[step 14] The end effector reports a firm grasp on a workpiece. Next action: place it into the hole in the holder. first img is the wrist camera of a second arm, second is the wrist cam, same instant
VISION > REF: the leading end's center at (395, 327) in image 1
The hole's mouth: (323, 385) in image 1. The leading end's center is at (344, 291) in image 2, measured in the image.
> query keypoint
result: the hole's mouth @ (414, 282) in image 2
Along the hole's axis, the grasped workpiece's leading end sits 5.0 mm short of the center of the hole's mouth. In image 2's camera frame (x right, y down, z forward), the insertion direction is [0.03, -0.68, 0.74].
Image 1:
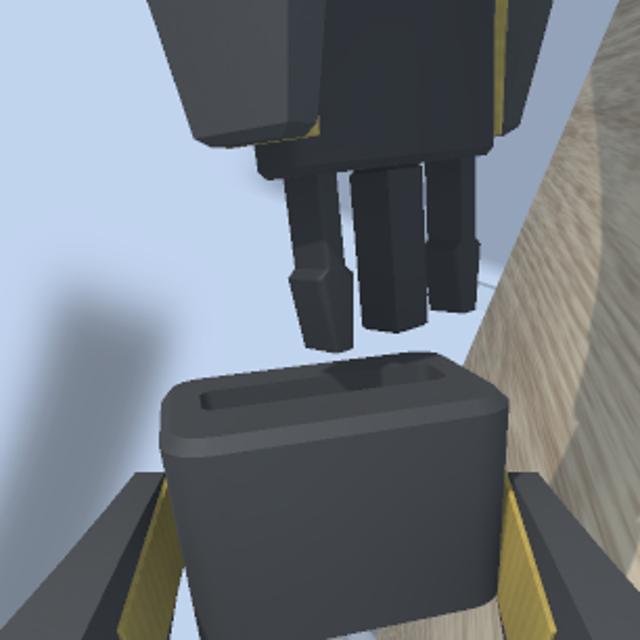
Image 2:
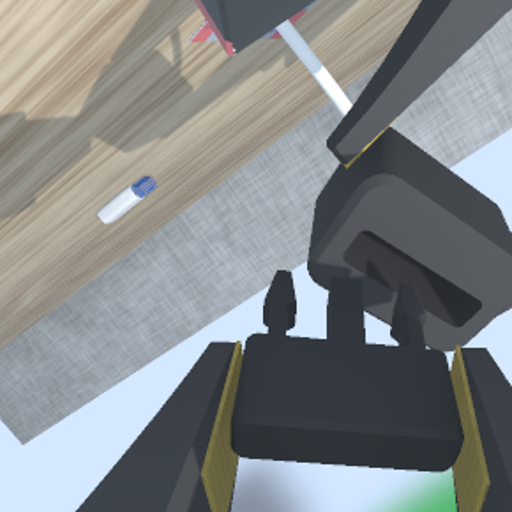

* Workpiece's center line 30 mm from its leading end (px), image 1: (380, 93)
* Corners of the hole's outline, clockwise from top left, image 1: (199, 392), (426, 362), (450, 377), (201, 411)
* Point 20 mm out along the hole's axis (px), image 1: (311, 229)
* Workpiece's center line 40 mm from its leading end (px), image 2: (347, 437)
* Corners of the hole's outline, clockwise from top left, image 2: (363, 226), (485, 304), (458, 330), (339, 258)
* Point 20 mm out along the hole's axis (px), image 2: (422, 339)
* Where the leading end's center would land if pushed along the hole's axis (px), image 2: (344, 278)
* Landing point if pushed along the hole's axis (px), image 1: (395, 360)

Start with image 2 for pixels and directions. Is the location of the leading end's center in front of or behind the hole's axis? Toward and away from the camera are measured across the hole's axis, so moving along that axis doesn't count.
In front

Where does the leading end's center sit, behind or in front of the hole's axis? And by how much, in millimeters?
In front, 2.1 mm

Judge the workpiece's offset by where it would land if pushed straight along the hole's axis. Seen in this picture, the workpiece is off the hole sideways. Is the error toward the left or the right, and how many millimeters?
Toward the left, 15.5 mm

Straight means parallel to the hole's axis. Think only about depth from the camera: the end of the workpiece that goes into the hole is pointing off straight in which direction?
Toward the camera

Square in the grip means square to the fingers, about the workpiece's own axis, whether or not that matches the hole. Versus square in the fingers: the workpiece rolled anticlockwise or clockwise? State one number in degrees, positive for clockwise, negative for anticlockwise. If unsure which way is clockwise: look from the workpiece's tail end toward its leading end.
6.9

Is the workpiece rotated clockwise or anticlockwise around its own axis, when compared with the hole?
Anticlockwise

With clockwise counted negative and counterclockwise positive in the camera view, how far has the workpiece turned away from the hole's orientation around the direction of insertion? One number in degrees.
+26.2°

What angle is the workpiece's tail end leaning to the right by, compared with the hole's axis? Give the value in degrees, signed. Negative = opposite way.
1.7
